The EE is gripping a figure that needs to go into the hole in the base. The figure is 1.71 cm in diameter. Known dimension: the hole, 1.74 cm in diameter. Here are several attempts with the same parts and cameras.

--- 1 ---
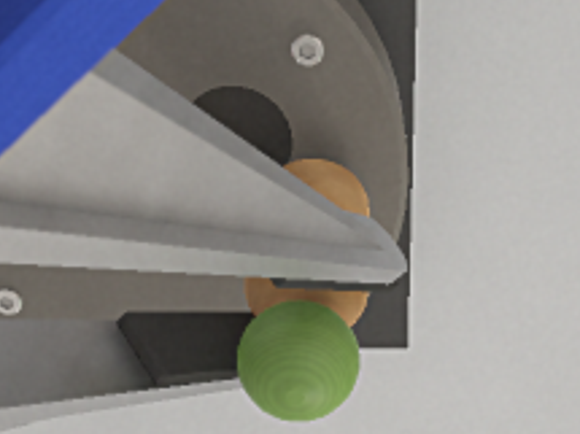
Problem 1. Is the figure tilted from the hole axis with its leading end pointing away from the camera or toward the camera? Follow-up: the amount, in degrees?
Toward, 3°
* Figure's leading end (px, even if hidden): [314, 207]

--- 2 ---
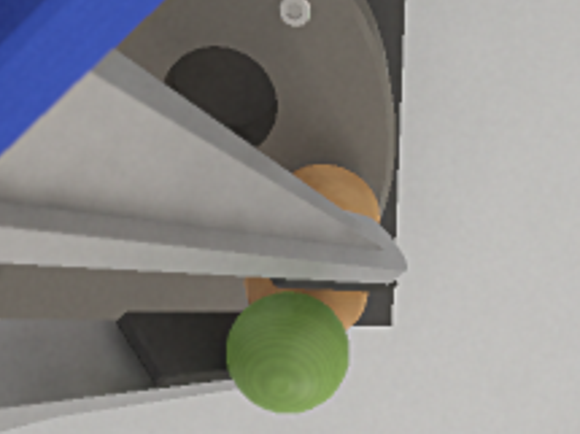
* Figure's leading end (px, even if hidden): [326, 213]

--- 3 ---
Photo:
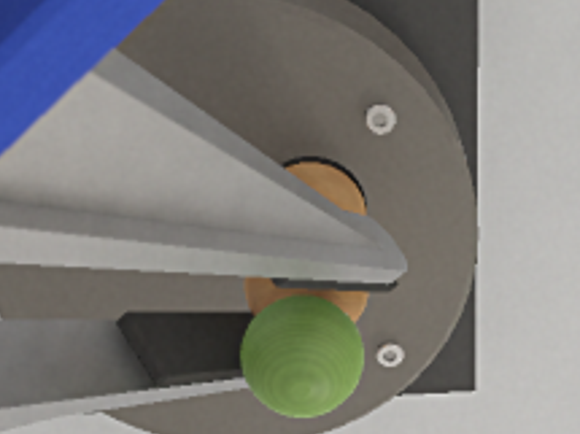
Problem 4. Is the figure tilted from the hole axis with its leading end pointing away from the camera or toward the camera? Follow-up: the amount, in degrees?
Toward, 1°
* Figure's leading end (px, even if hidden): [311, 212]

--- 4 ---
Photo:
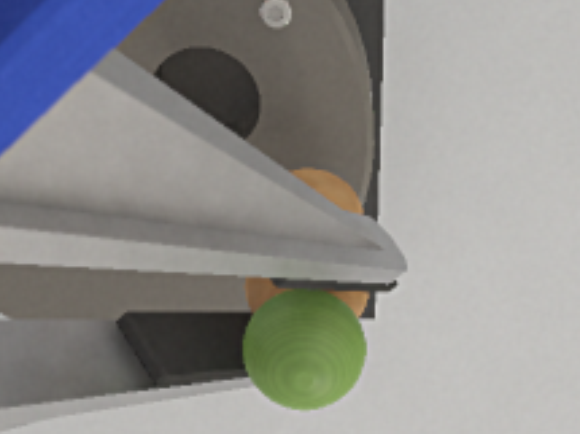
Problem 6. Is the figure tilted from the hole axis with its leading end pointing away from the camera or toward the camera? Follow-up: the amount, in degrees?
Away, 2°
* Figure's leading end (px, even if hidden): [309, 218]

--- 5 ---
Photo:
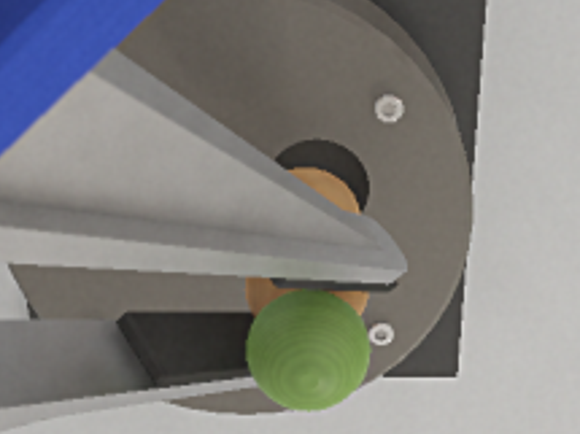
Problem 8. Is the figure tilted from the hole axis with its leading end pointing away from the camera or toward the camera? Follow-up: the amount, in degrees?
Away, 2°
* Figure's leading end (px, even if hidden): [305, 218]

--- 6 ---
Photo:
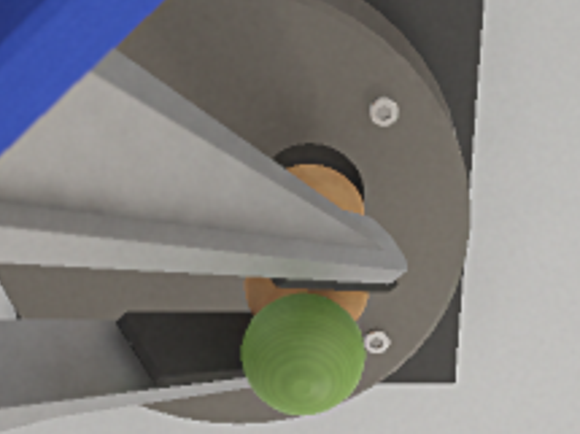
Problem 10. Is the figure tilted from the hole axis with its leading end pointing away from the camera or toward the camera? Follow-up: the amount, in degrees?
0°
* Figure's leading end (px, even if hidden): [310, 214]

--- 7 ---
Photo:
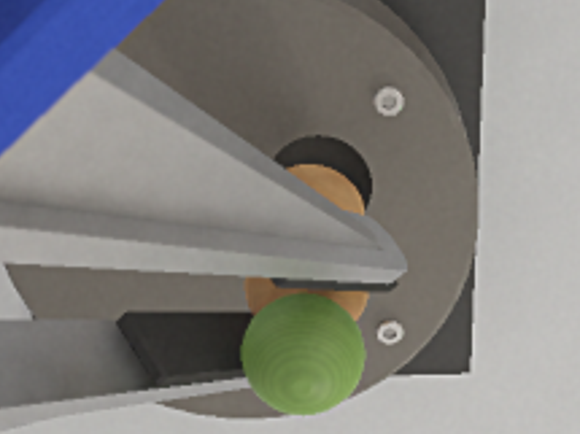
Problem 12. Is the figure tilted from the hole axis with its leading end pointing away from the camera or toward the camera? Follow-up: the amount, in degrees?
0°
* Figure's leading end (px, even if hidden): [310, 214]

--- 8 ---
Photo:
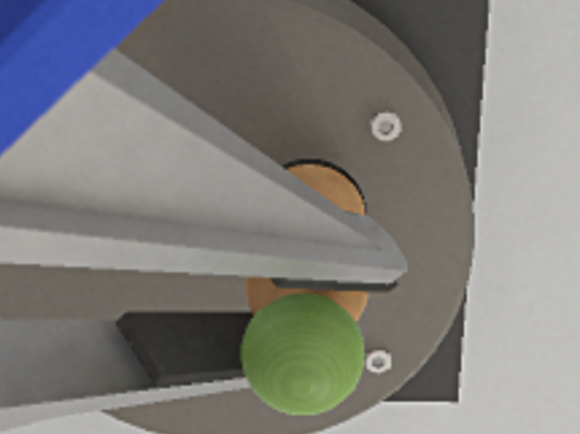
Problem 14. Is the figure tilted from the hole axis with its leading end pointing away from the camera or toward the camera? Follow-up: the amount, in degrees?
0°
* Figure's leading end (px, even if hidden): [310, 214]
